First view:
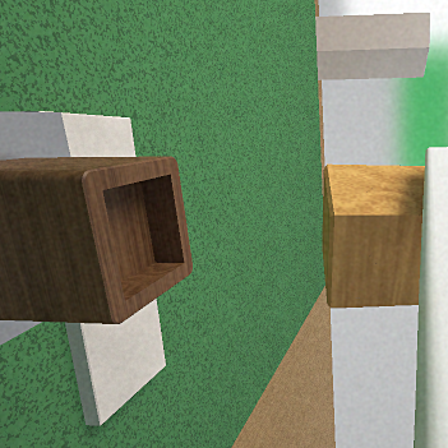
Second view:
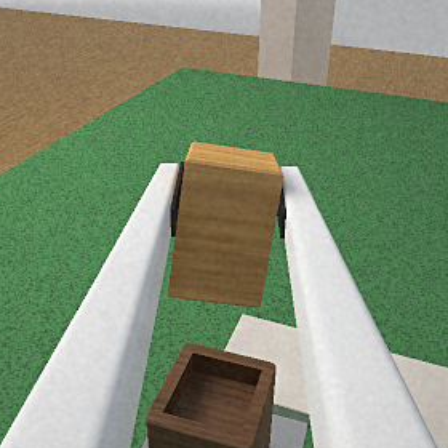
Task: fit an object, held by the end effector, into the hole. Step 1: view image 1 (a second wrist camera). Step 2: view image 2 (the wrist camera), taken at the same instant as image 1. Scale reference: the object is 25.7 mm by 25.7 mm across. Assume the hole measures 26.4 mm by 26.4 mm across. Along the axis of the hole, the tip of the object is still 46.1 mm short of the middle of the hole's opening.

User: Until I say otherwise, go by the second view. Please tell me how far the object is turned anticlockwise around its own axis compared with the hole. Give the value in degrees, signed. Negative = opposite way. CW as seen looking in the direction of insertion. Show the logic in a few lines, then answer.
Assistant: Across its tip, its midline runs from (174, 278) to (254, 288)
Matched to the hole, that would run from (177, 273) to (253, 293)
So it's rolled about 17° anticlockwise
Final answer: 17
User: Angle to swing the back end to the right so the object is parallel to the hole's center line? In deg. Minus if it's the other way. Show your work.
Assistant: Tip at (214, 283)
30 mm back along its center line: (229, 187)
If it were straight, that would be at (215, 196)
The difference has a component of 14.5 px to the right
At about 3.6 px/mm, that's 14.5 / 3.6 = 4.0 mm
Its back end leans asin(4.0 / 30) = 8° that way, so its tip points to the left
Final answer: -8
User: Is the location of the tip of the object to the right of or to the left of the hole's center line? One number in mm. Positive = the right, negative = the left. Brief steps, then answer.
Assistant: Tip at (214, 283), hole at (214, 390)
Gap along the axis ≈ 46.1 mm
Pushed straight in, it lands at (214, 390)
Its miss has a component of 0.5 px to the left
Scale that way ≈ 2.95 px/mm
Offset = 0.5 / 2.95 = 0.2 mm
Final answer: -0.2
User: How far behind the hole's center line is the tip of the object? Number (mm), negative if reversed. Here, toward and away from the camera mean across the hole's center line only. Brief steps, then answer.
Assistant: The second view: tip at (214, 283), hole at (214, 390)
The first view: tip at (325, 233), hole at (149, 232)
Let g be the gap along the axis, d the offset away from the second view's camera, and s the offset to the right in the second view
s ≈ -0.2 mm
In the second view it looks 29.4 mm out along the axis: 0.64 g + 0.77 d = 29.4
In the first view it looks -0.1 mm across the axis (down is positive): -0.57 d + 0.82 s = -0.1
Solving: g = 46.1 mm, d = -0.1 mm
Final answer: -0.1
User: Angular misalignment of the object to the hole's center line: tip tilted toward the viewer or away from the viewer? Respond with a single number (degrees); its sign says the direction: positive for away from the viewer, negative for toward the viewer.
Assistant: -13
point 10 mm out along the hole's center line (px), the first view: (186, 232)
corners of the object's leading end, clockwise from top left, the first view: (323, 168), (330, 216), (327, 303), (322, 246)
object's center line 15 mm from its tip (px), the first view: (385, 233)
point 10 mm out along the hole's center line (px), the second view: (214, 369)
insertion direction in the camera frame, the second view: [-0.04, 0.89, 0.46]
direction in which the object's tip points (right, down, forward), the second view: [-0.16, 0.96, 0.23]
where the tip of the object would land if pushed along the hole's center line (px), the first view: (149, 231)
